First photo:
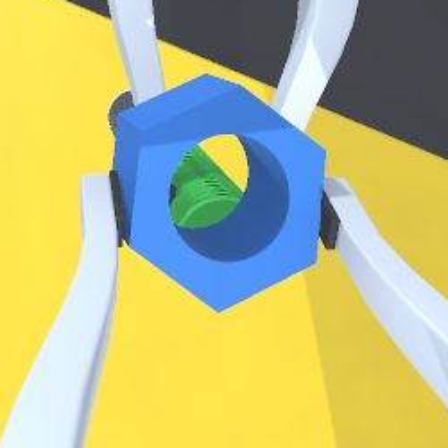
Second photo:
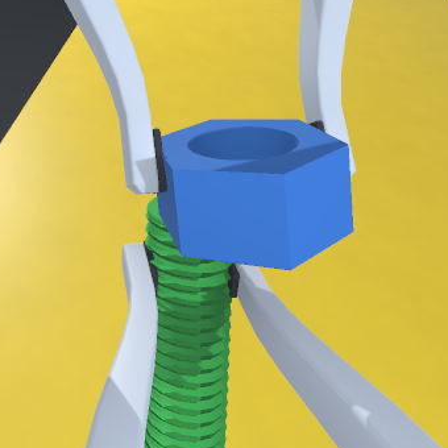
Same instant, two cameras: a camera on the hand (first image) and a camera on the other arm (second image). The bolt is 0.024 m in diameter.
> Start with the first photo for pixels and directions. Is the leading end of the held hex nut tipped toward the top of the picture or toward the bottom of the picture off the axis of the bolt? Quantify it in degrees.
0 degrees
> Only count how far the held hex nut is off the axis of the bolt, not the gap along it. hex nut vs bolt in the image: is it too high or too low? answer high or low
high
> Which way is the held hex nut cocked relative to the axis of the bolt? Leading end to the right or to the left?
Left
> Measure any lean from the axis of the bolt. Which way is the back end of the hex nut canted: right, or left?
It's canted right.
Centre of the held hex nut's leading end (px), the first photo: (195, 171)
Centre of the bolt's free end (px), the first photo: (225, 248)
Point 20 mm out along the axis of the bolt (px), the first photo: (250, 284)
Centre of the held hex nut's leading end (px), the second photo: (248, 223)
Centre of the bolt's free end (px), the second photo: (189, 207)
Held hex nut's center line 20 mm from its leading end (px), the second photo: (241, 143)
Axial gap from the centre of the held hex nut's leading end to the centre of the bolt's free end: 3 mm
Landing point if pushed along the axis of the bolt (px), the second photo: (247, 234)
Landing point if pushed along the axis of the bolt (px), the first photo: (192, 168)
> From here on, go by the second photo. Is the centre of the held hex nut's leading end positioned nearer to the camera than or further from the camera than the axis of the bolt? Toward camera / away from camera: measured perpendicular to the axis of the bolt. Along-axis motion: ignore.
Nearer
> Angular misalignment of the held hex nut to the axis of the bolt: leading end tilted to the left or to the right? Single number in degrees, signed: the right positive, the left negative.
7
